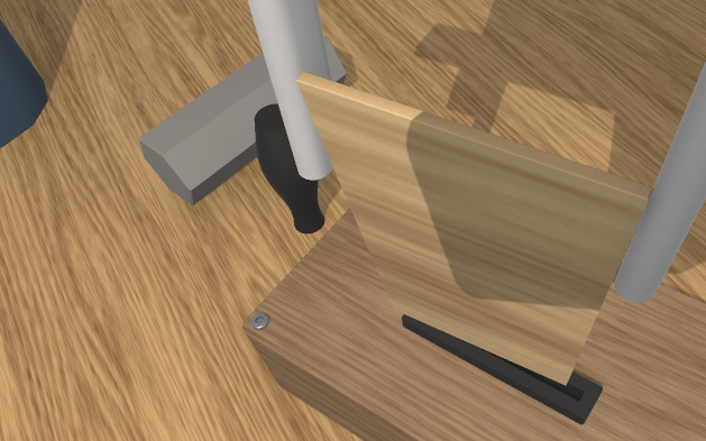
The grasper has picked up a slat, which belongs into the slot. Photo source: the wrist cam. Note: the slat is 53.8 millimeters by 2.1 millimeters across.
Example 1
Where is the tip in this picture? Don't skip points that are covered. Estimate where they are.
x=477, y=343
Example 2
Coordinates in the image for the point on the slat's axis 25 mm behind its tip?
x=475, y=308
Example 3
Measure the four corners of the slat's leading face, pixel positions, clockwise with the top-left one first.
x=398, y=304, x=568, y=378, x=565, y=385, x=394, y=310
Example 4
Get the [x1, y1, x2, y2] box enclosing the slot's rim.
[418, 306, 584, 401]
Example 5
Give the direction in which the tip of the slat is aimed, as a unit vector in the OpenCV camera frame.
[0.12, 0.34, 0.93]
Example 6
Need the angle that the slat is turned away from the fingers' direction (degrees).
12
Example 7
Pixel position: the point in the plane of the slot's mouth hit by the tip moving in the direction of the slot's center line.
x=476, y=360
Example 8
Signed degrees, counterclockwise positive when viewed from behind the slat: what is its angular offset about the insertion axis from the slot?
+5
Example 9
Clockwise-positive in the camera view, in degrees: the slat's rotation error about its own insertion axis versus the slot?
-5°
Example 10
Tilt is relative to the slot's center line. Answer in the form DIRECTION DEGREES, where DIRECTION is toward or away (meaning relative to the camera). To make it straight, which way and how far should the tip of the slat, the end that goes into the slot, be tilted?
toward 10
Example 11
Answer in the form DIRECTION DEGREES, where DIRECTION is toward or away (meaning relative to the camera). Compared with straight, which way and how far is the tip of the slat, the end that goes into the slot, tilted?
away 10
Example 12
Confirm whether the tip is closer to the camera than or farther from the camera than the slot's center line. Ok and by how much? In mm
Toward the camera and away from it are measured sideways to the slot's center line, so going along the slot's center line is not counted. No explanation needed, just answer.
3.6 mm closer
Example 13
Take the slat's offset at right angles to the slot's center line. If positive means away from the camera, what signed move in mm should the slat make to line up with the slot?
+3.6 mm
